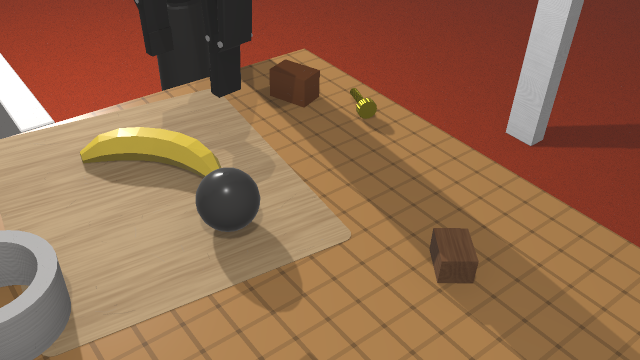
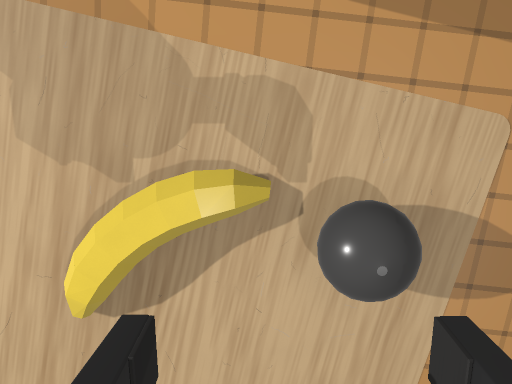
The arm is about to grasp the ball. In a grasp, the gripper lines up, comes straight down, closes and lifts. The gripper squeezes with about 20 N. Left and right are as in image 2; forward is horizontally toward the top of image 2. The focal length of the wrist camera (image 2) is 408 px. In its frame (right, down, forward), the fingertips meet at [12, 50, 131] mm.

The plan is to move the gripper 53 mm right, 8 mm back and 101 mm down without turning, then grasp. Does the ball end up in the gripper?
Yes
